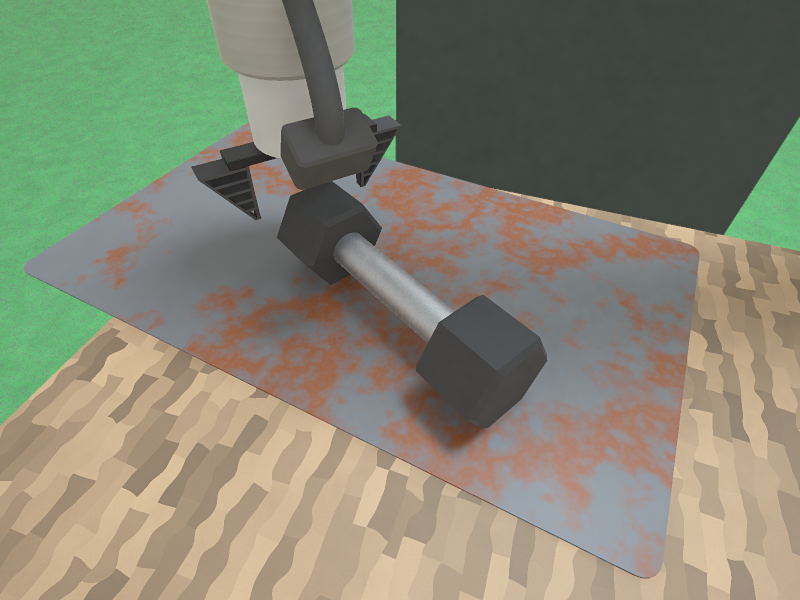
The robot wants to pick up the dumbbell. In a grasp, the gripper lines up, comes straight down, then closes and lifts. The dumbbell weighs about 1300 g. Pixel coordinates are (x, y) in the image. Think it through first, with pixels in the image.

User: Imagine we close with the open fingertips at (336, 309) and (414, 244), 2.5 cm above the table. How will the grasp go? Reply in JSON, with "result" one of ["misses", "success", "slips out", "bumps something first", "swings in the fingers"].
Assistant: Way in: clear.
The fingers overlap it by 1.4 cm from their tips.
Width at the pads: 2.5 cm
Once gripped, the pads press on it about 10° from head-on.
Weight: about 1300 g
Center of mass: (396, 289), 2.0 cm horizontally from the middle of where it's gripped
That's more twist than the pads can resist.
Answer: {"result": "swings in the fingers"}
